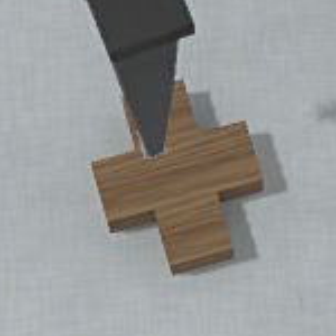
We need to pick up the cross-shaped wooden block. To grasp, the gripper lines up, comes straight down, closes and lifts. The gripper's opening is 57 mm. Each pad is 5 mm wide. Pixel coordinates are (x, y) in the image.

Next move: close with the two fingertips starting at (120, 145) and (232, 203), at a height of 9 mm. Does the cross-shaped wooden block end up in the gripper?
Yes.
